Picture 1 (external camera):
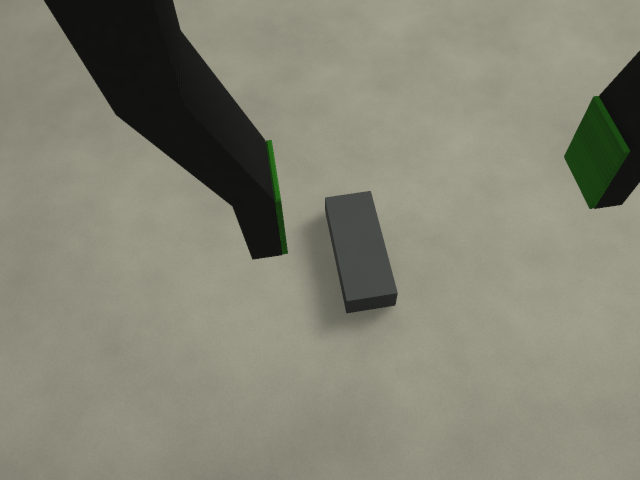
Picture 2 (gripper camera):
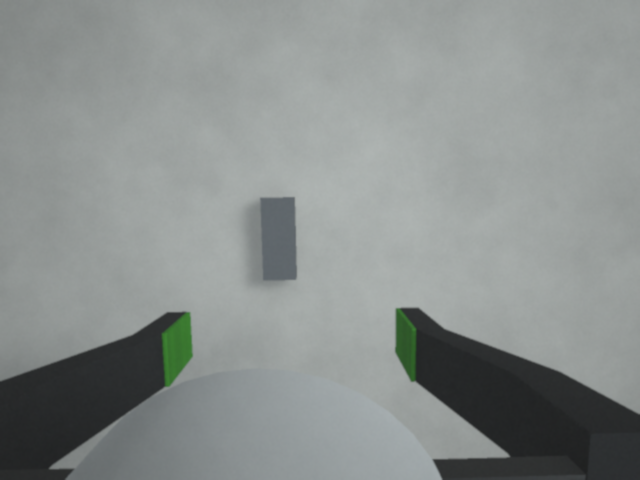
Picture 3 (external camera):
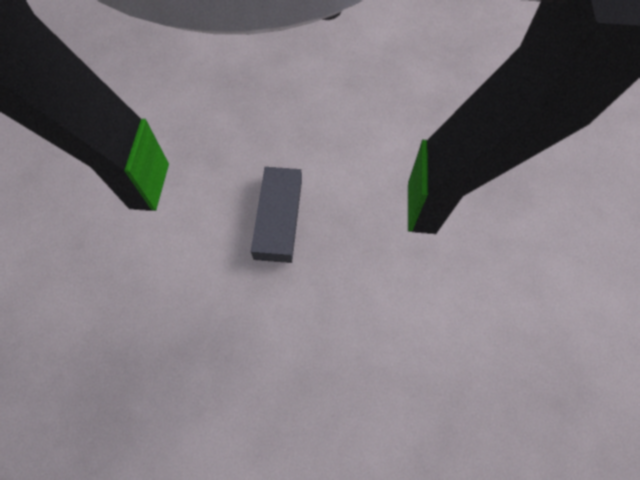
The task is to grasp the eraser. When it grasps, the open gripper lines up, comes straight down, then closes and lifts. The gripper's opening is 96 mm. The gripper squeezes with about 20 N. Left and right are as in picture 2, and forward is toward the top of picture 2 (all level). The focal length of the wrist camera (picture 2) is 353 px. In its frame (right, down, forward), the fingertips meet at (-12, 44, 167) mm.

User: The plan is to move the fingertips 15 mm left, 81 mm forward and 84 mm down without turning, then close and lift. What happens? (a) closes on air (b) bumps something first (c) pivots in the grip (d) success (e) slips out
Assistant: a
